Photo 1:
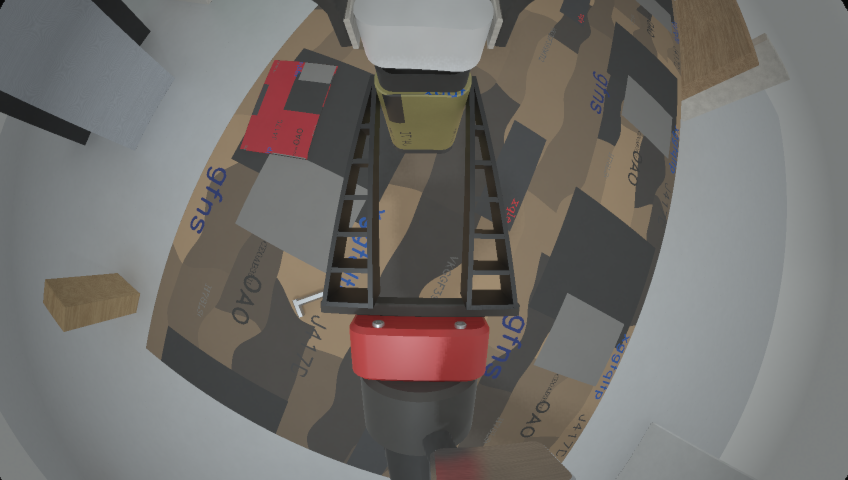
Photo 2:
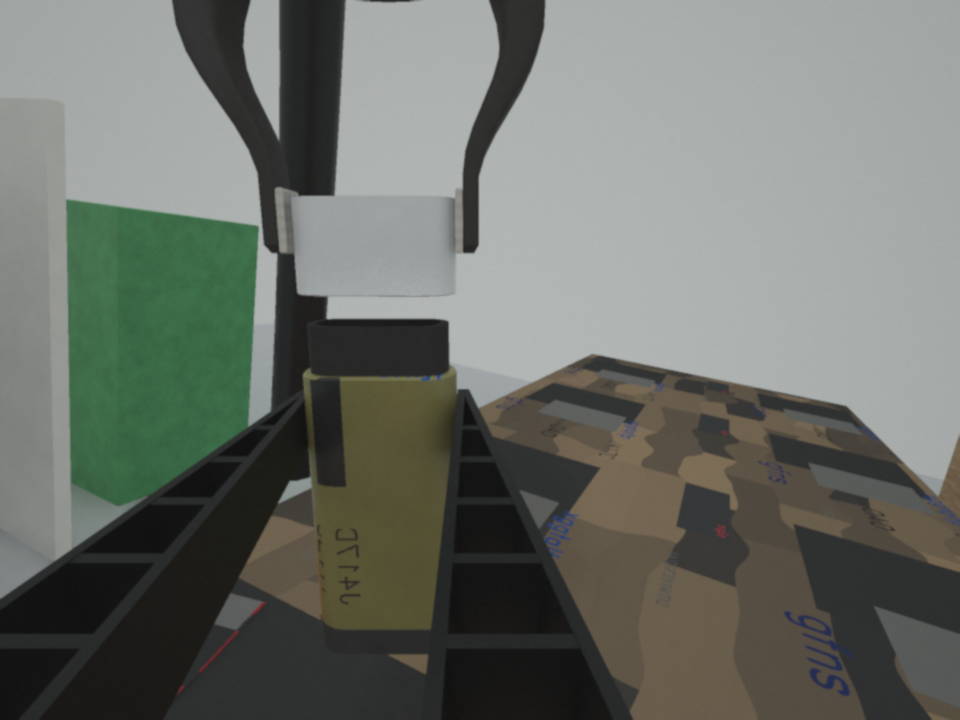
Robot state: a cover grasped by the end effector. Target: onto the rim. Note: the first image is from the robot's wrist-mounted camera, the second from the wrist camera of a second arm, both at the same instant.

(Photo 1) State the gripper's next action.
Twist the cover 3° counterclockwise, as seen from its rear end. Then slide it straight on.
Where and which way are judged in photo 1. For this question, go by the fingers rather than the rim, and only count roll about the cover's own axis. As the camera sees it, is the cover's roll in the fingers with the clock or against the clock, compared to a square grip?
with the clock
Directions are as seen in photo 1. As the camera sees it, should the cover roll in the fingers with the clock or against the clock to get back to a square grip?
against the clock
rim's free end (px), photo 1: [422, 59]
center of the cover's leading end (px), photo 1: [423, 48]
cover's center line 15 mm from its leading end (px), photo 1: [423, 20]
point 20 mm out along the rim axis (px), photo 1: [422, 25]
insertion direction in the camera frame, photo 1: [0.00, 0.00, 1.00]
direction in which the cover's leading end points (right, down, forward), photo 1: [0.00, 0.00, 1.00]
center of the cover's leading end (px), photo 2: [378, 293]
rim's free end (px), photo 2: [379, 322]
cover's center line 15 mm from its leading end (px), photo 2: [375, 231]
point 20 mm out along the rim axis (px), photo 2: [375, 242]
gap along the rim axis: 0.75 cm
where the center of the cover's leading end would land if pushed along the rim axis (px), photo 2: [379, 322]
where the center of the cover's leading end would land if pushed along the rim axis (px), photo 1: [423, 60]
